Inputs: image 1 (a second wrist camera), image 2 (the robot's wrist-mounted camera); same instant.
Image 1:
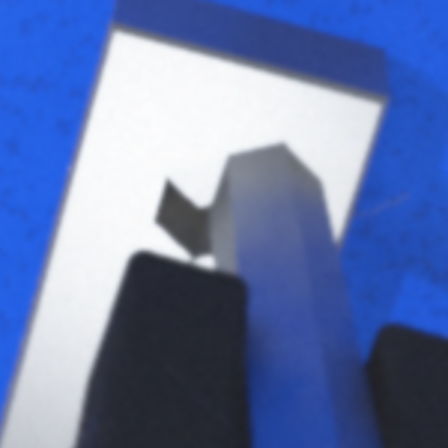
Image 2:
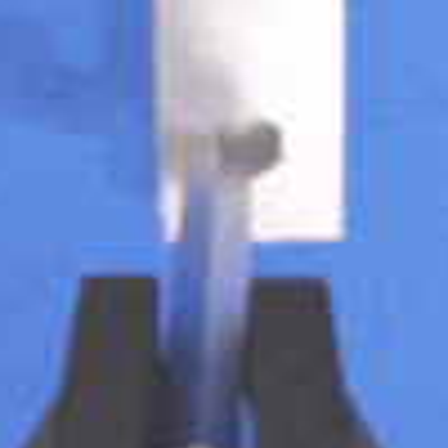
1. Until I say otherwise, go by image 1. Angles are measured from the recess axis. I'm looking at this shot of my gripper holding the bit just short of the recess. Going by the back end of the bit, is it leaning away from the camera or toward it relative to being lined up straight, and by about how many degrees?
Toward the camera, 5°

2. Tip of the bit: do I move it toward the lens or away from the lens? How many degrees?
Toward the lens, 5°

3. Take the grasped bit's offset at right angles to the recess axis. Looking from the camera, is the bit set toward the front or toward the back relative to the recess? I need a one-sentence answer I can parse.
It is set toward the front.

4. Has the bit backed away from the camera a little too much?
No

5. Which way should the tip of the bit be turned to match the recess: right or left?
Right

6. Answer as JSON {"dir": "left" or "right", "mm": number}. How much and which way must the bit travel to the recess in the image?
{"dir": "left", "mm": 4.7}

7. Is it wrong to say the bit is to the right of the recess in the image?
No
